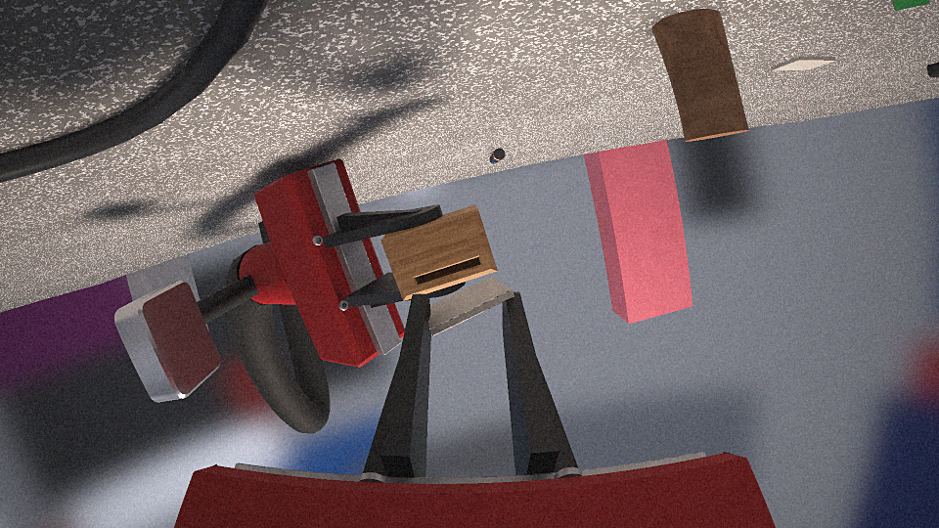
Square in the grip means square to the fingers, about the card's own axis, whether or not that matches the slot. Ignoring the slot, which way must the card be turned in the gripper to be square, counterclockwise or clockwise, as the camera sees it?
It must be turned clockwise in the gripper.
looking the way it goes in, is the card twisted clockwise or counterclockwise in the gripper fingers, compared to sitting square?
counterclockwise
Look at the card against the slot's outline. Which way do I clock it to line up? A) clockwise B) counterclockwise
A
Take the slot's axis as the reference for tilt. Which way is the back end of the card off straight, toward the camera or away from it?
Toward the camera, by 9°.
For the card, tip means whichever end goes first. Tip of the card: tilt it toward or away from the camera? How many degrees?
Toward, 9°
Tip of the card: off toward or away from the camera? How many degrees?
Away, 9°
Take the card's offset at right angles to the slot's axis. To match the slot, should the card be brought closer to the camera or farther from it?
Closer
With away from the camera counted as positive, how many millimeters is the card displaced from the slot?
3.8 mm
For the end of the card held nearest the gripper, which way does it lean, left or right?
right
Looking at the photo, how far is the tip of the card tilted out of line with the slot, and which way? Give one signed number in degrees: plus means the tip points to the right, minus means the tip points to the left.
-4°
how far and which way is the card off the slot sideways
3.7 mm right
